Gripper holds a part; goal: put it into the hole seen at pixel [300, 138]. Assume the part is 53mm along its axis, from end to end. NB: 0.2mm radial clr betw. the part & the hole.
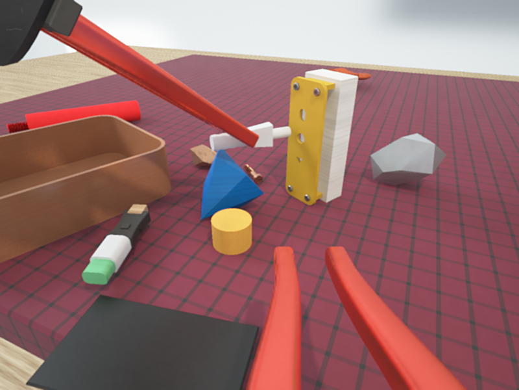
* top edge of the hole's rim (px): (299, 133)
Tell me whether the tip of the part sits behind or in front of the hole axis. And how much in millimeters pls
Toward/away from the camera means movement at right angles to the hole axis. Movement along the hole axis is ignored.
5 mm behind
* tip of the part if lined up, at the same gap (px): (296, 139)
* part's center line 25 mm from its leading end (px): (253, 136)
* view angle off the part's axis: 65°
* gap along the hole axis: 4 mm
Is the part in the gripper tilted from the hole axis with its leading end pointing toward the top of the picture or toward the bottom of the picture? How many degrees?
7° down
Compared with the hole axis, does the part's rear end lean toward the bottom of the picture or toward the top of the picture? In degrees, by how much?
7° up
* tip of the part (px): (288, 131)
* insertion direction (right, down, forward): [0.77, -0.32, 0.55]
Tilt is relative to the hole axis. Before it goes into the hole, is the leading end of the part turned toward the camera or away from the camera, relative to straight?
toward
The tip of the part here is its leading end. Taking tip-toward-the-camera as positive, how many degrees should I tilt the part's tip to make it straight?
-16 degrees
